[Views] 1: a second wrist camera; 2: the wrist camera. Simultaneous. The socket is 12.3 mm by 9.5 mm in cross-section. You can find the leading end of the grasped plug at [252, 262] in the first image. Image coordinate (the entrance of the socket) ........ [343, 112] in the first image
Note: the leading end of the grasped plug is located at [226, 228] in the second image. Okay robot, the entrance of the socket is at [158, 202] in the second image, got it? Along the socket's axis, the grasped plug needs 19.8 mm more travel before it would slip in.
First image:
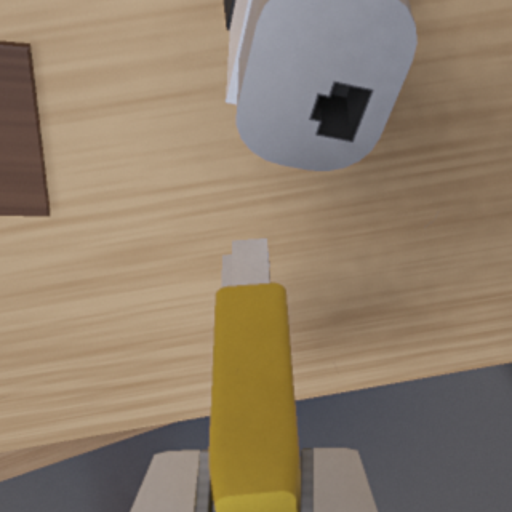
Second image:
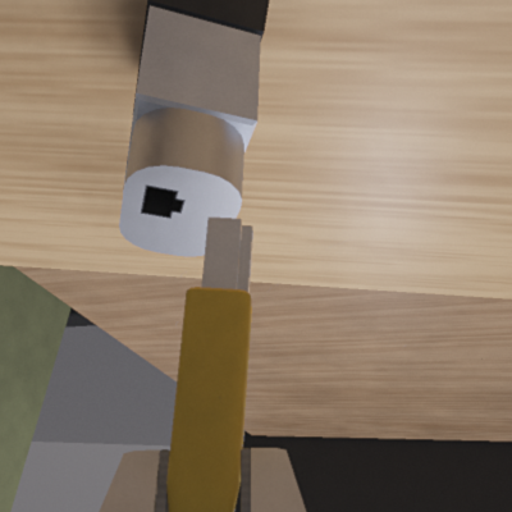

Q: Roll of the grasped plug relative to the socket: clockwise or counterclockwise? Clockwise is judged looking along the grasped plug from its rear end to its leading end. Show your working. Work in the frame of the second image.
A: Across its leading end, its midline runs from [205, 227] to [247, 229]
Matched to the socket, that would run from [205, 224] to [247, 231]
So it's rolled about 16° counterclockwise
Answer: Counterclockwise
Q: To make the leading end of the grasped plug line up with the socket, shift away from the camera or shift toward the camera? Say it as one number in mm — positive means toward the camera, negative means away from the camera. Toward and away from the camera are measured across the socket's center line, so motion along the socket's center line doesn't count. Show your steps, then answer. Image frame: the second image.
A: The second image: leading end at [226, 228], socket at [158, 202]
The first image: leading end at [252, 262], socket at [343, 112]
Let g be the gap along the axis, d the offset away from the second image's camera, and s the offset to the right in the second image
s ≈ 15.7 mm
In the second image it looks 3.2 mm out along the axis: 0.83 g + 0.55 d - 0.04 s = 3.2
In the first image it looks 26.0 mm out along the axis: 0.6 g - 0.77 d - 0.22 s = 26.0
Solving: g = 19.8 mm, d = -22.9 mm
Answer: -22.9
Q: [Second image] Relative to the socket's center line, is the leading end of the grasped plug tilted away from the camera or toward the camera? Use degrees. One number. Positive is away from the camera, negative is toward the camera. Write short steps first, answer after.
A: If it were straight, the grasped plug would be seen about 58° from end-on
It's seen about 68° from end-on
Its rear end leans 68 - 58 = 10° away from the camera, so its leading end points toward the camera
Answer: -10
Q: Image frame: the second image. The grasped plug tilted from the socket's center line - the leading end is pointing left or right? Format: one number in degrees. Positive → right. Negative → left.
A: 0
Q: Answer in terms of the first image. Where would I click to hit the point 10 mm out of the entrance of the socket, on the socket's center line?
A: [347, 145]
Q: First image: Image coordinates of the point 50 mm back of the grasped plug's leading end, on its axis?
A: [257, 482]
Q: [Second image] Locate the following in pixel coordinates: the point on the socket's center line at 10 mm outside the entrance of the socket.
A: [154, 236]
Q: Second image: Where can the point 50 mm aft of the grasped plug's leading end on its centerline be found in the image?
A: [205, 482]
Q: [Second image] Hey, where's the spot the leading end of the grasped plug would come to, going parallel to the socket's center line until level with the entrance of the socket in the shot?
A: [231, 152]
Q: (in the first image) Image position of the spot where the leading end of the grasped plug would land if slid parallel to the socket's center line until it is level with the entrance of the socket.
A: [252, 193]
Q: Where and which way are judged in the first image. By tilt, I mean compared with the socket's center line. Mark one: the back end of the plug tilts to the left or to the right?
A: right
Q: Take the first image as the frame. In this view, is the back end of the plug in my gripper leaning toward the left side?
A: No
